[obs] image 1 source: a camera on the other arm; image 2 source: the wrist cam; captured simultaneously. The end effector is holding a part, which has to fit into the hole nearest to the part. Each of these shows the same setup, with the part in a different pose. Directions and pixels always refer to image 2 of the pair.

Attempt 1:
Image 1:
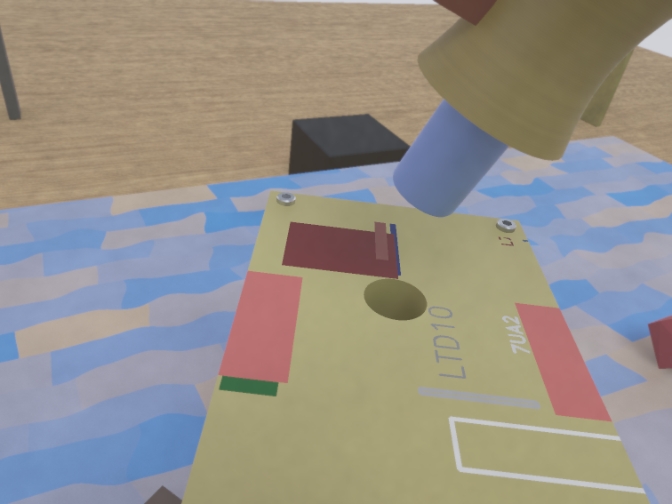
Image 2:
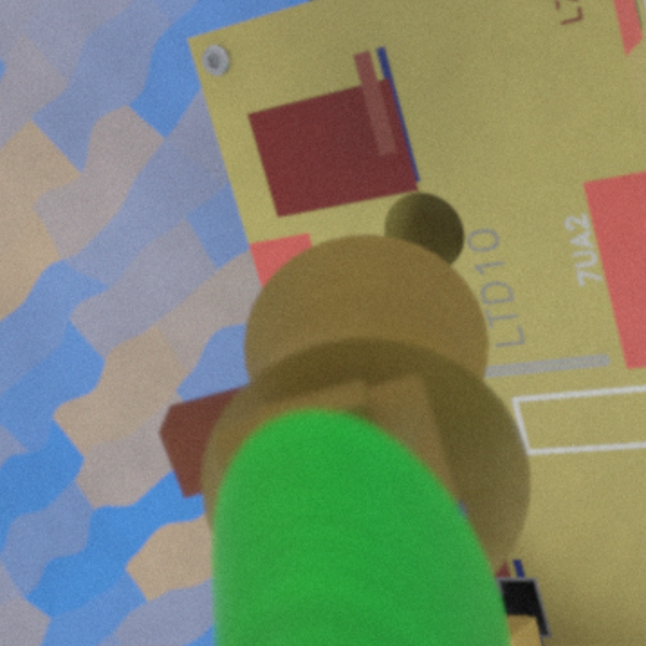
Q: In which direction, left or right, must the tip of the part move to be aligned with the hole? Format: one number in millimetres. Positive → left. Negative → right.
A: 0.1
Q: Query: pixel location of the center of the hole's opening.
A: (423, 233)
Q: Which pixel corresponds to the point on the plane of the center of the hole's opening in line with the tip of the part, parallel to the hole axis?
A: (424, 233)

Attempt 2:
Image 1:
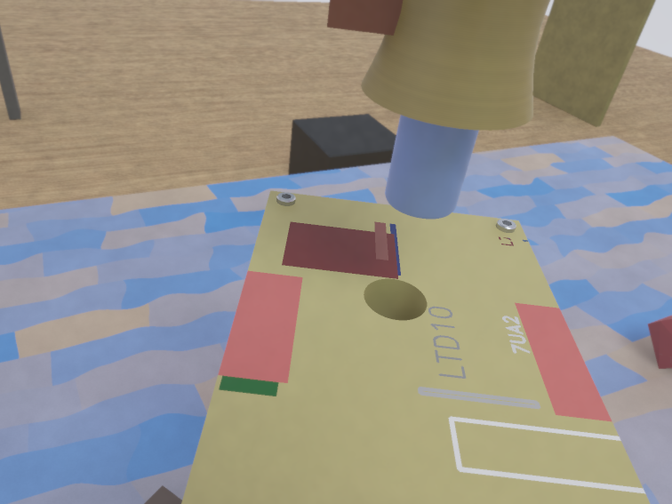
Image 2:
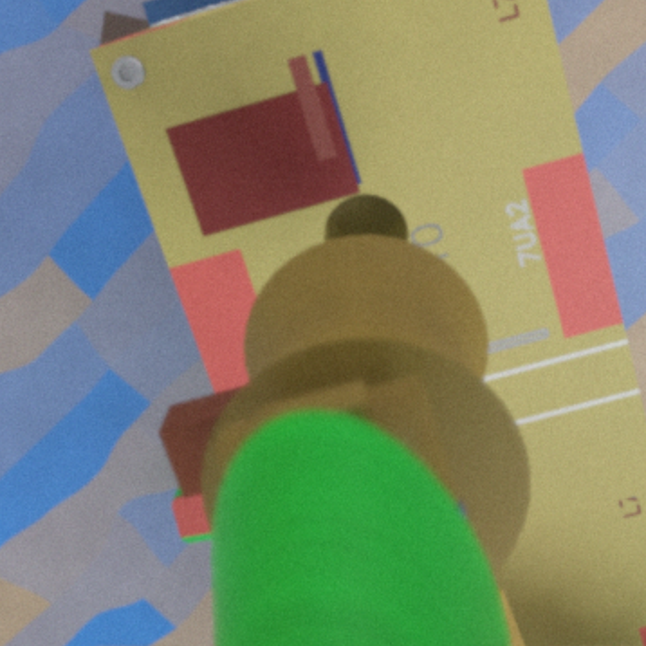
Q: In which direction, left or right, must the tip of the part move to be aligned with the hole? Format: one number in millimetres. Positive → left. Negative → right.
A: 0.0
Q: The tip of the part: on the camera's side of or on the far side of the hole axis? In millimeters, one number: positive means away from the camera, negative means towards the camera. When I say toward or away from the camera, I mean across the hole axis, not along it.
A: 0.0
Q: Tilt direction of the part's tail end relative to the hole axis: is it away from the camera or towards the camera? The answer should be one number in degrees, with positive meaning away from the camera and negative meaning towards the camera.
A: 0
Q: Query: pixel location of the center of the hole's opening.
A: (366, 235)
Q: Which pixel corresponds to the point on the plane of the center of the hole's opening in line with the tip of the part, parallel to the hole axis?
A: (366, 235)

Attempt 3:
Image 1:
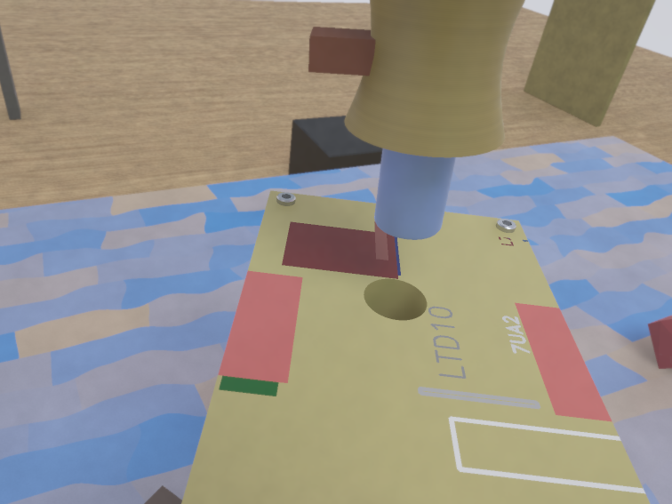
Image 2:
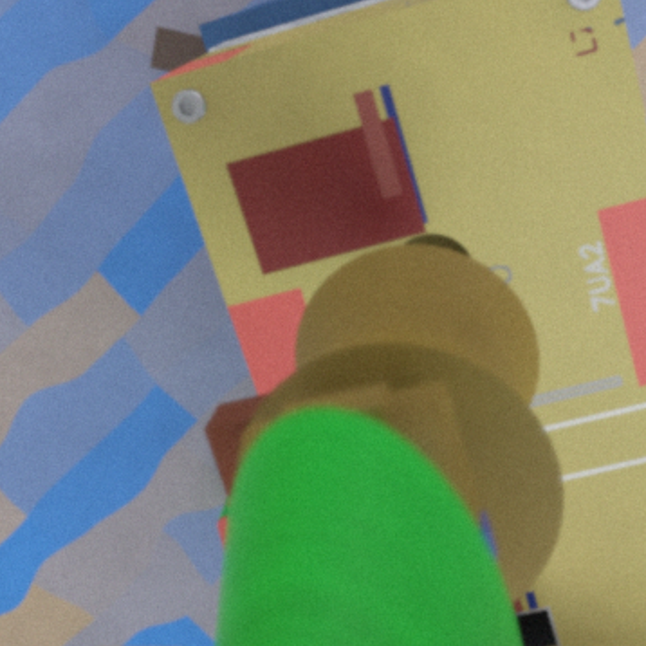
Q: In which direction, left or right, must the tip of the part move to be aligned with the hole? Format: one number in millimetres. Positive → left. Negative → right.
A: -1.5
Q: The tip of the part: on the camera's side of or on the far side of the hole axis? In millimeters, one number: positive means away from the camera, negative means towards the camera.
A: -3.1
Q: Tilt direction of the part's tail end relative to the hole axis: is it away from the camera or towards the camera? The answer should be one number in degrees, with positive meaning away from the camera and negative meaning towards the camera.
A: -1
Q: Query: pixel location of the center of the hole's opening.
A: (431, 275)
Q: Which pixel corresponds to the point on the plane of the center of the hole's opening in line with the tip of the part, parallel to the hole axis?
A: (422, 259)
